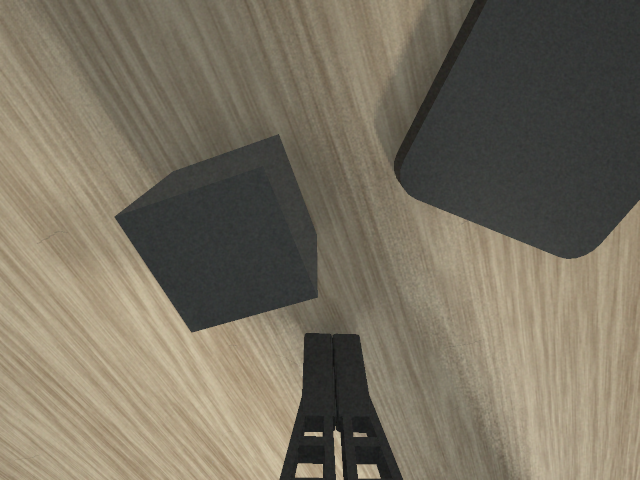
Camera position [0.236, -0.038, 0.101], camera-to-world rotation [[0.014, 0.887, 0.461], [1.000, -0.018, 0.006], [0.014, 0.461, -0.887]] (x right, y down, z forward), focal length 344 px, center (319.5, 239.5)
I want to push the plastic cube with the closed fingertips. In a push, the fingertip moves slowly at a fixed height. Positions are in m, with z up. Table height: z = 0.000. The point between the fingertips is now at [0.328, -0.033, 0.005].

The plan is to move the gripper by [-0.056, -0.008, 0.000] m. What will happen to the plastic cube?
It slides, and turns counterclockwise by about 35° (seen from above).

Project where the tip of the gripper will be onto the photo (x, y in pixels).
[303, 199]

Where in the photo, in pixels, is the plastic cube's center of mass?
[237, 227]

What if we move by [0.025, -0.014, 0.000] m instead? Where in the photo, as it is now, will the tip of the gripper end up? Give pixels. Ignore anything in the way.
[296, 387]
